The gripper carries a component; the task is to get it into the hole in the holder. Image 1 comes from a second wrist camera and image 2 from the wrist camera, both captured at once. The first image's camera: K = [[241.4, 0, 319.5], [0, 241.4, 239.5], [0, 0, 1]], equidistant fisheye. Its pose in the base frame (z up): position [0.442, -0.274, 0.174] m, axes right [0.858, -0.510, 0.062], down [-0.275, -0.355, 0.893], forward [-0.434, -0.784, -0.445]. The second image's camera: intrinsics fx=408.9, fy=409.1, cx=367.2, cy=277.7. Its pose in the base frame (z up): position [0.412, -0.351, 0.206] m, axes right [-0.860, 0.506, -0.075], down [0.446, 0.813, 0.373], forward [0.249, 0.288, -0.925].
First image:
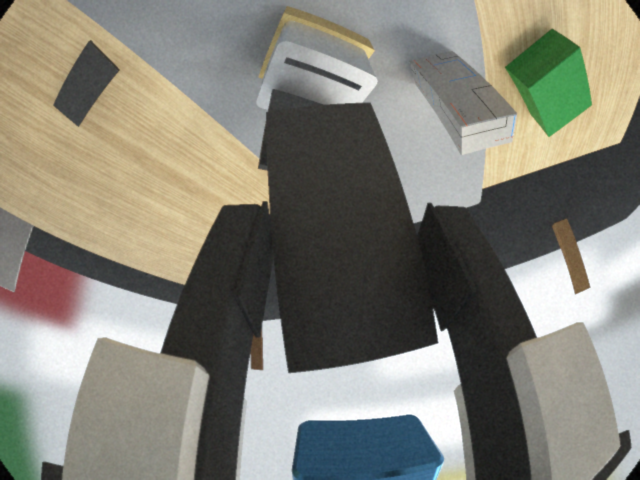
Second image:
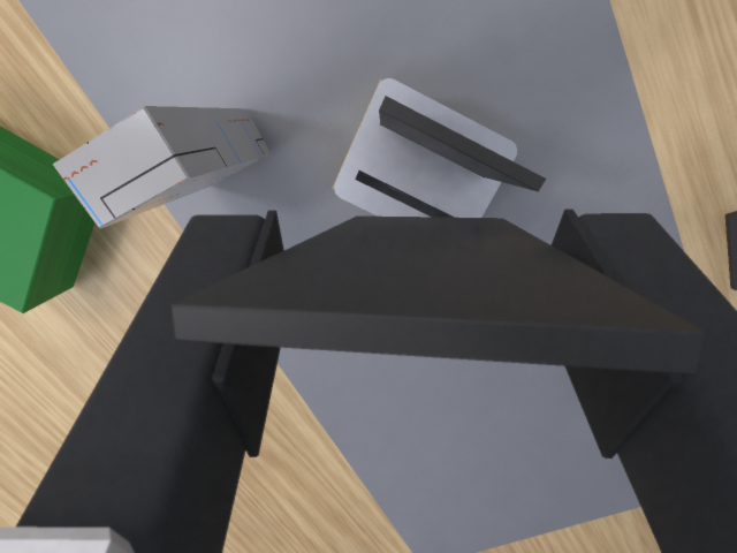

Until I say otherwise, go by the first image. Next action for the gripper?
Swing the component's rear end 7 degrees left and 4 degrees to the near side, pivoting on its tip. Roll it 26 degrees clockwise, as seen from its rear end. Move the component 3.3 mm right and 2.7 mm to the far side. Then slide it straight in.
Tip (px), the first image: (319, 107)
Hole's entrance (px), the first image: (324, 73)
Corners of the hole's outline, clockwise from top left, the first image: (286, 57), (362, 86), (358, 90), (283, 63)
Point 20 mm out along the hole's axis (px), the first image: (326, 94)
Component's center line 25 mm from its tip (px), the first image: (329, 156)
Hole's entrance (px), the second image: (408, 200)
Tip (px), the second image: (427, 222)
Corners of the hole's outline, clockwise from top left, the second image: (359, 169), (461, 220), (456, 229), (354, 179)
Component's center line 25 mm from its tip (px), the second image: (426, 234)
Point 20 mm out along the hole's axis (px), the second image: (412, 207)
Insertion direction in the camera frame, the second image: [0.04, -0.30, 0.95]
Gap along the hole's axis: 33.5 mm
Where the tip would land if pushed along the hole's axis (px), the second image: (418, 207)
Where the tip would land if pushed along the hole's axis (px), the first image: (317, 69)
